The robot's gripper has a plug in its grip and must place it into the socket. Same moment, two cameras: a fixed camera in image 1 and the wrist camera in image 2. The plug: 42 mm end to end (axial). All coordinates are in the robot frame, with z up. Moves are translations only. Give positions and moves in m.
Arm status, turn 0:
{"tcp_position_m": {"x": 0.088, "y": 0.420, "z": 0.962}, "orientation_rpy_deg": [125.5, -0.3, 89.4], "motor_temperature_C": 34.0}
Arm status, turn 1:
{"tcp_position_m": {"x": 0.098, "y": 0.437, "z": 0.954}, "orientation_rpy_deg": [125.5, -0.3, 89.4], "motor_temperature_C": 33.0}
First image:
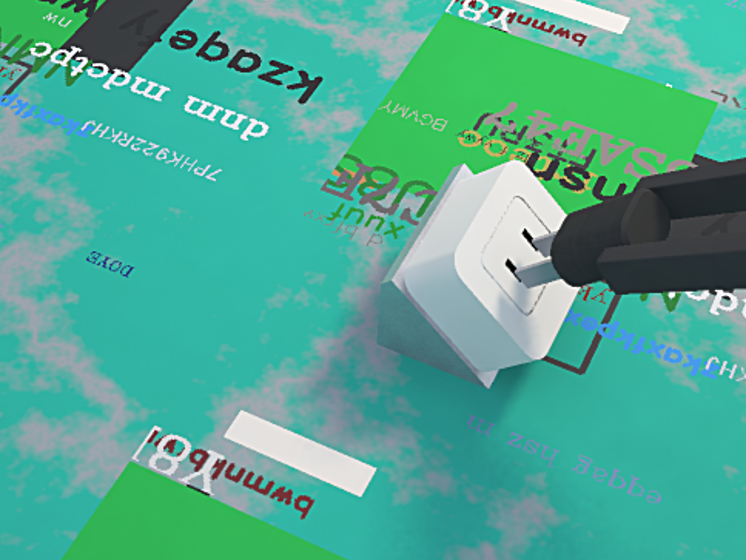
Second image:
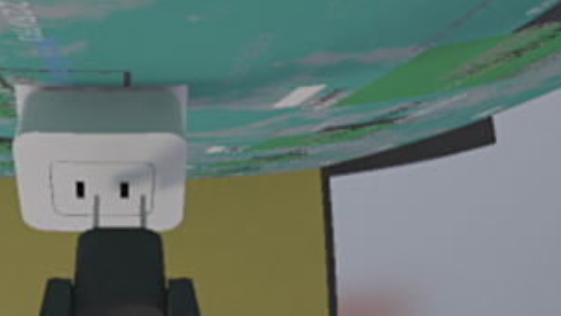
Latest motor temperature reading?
33.0 C
